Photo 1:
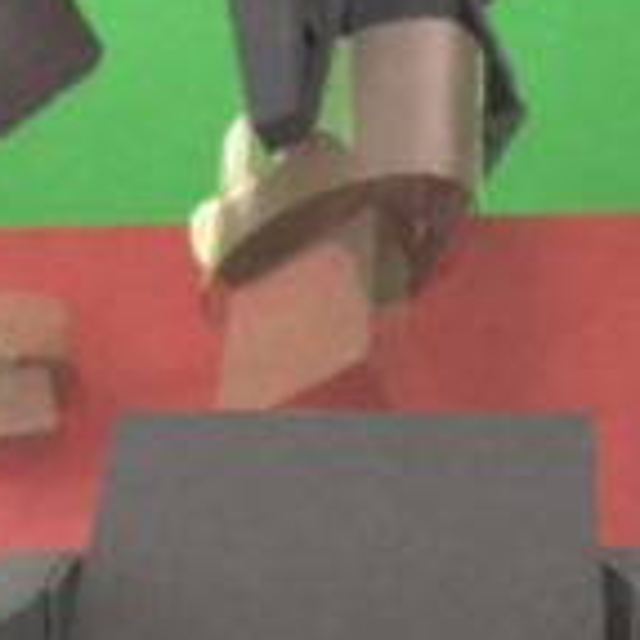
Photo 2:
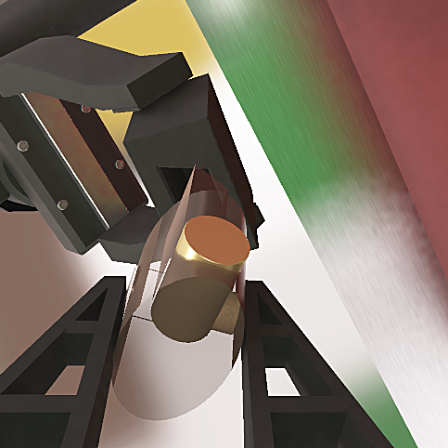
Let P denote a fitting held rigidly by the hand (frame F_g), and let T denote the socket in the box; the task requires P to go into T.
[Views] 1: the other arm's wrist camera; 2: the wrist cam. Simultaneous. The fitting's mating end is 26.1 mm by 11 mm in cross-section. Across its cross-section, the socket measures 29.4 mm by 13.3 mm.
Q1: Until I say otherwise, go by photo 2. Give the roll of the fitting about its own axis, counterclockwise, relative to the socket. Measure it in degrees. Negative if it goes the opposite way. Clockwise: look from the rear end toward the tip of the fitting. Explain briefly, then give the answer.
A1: Across its tip, its midline runs from [182, 199] to [217, 210]
Matched to the socket, that would run from [182, 209] to [217, 200]
So it's rolled about 39° clockwise
Answer: -39

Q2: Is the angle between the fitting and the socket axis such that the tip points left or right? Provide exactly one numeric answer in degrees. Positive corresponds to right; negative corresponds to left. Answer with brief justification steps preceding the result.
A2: Tip at [199, 205]
50 mm back along its center line: [176, 349]
If it were straight, that would be at [193, 345]
The difference has a component of 16.6 px left
At about 5.03 px/mm, that's 16.6 / 5.03 = 3.3 mm
Its rear end leans asin(3.3 / 50) = 4° that way, so its tip points right
Answer: 4

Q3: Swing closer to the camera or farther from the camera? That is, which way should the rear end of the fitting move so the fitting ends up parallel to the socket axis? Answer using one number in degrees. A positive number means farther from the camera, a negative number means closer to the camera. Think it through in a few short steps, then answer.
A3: Tip at [199, 205]
50 mm back along its center line: [176, 349]
If it were straight, that would be at [193, 345]
The difference has a component of 5.1 px farther from the camera
At about 3.47 px/mm, that's 5.1 / 3.47 = 1.5 mm
Its rear end leans asin(1.5 / 50) = 2° that way, so its tip points closer to the camera
Answer: -2

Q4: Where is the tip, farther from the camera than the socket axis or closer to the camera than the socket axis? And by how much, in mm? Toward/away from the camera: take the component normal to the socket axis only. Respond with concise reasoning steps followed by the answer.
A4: Photo 2: tip at [199, 205], socket at [197, 201]
Photo 1: tip at [317, 417], socket at [359, 483]
Let g be the gap along the axis, d the offset away from photo 2's camera, and s the offset to the right in photo 2
s ≈ 0.6 mm
In photo 2 it looks 1.1 mm out along the axis: 0.55 g + 0.83 d = 1.1
In photo 1 it looks 7.6 mm out along the axis: 0.8 g + 0.28 d - 0.53 s = 7.6
Solving: g = 12.3 mm, d = -6.8 mm
Answer: closer, 6.8 mm
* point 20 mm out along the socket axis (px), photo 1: [370, 353]
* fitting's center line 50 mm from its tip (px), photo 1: [344, 129]
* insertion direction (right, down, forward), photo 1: [-0.12, 0.83, -0.55]
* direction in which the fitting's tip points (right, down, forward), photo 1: [-0.11, 0.86, -0.49]
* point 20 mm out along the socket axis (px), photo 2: [195, 241]
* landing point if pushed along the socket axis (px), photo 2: [200, 182]
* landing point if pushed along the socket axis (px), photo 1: [308, 498]

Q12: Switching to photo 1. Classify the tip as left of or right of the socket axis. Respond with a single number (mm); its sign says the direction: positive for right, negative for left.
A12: -5.7

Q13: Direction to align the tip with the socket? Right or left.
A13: right
